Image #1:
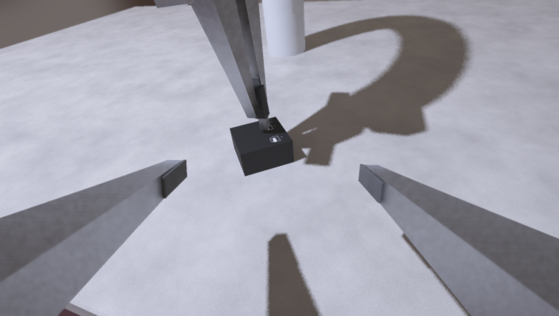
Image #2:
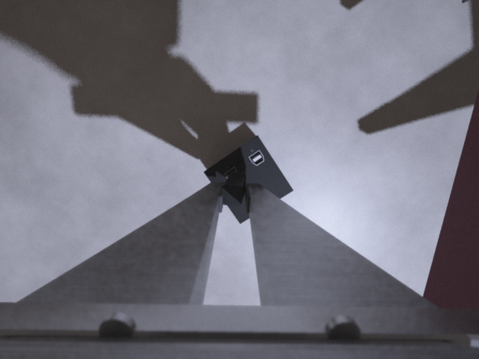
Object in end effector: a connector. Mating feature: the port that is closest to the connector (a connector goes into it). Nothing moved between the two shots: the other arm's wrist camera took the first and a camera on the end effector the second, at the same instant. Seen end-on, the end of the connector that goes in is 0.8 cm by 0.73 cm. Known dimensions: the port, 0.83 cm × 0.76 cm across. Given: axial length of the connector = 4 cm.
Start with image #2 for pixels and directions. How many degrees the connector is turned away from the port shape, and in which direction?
35.7° clockwise
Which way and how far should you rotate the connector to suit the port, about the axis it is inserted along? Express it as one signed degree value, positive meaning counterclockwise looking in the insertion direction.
+35.7°
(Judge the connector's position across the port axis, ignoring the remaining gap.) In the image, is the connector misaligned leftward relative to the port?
No
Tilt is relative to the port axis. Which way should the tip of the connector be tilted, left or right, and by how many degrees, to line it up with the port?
Left, 4.0 degrees
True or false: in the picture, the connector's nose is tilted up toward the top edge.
True
